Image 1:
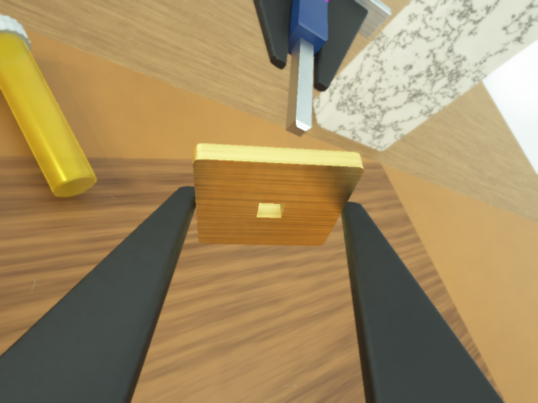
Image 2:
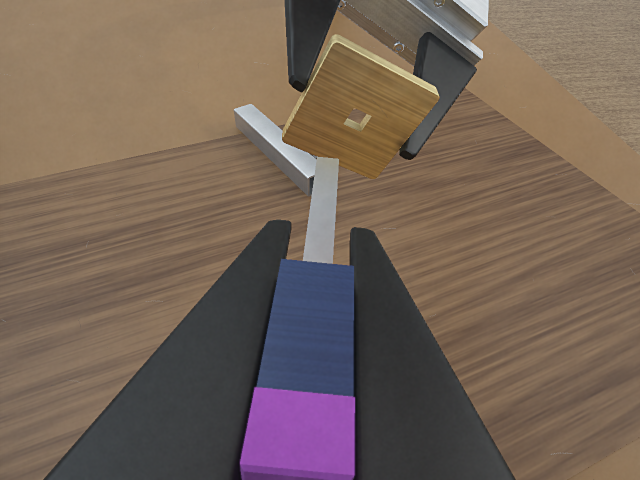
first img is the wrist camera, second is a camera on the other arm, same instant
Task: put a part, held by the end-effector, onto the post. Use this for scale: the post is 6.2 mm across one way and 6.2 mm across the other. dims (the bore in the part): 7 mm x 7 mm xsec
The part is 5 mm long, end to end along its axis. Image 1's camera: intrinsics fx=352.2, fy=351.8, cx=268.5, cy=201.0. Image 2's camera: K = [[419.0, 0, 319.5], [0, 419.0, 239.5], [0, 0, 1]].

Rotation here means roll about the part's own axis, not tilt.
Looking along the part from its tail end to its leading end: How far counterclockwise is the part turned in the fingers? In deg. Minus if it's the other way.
-4
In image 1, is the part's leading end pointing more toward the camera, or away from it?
Away
